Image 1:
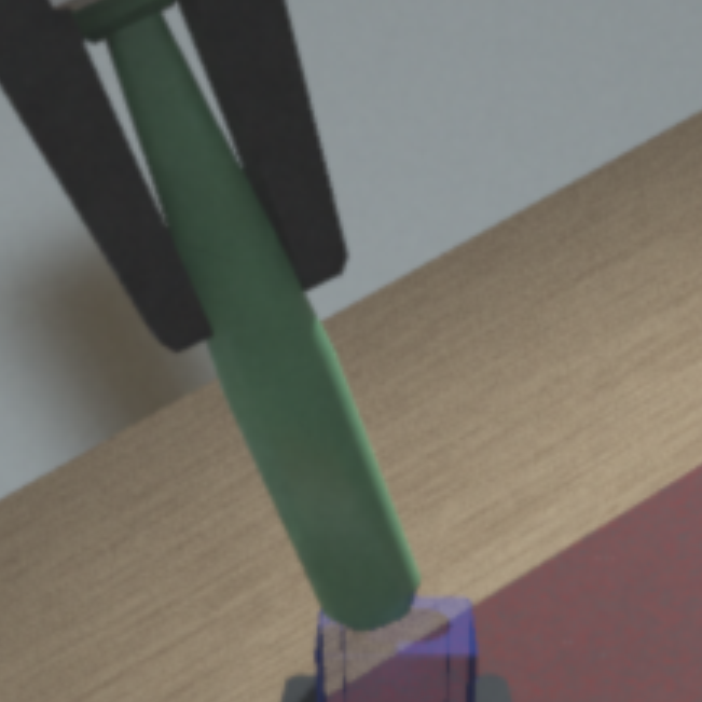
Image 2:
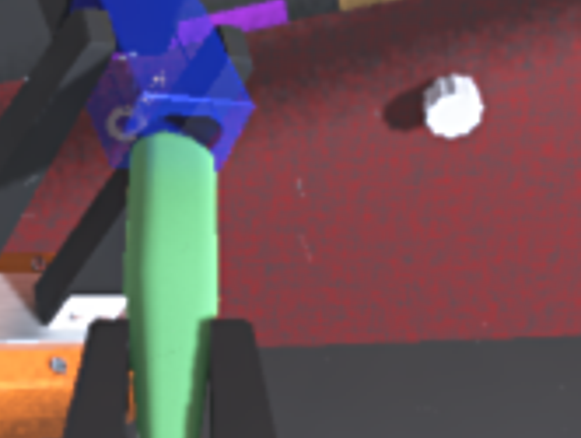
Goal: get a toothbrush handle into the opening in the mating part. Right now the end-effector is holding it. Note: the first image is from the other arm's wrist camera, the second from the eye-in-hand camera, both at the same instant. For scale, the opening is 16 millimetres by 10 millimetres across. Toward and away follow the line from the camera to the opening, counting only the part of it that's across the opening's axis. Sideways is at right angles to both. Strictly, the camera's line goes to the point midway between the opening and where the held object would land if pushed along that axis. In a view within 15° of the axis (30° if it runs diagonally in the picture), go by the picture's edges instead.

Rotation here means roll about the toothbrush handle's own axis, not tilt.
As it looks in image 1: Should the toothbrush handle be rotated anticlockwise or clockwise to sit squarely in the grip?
anticlockwise
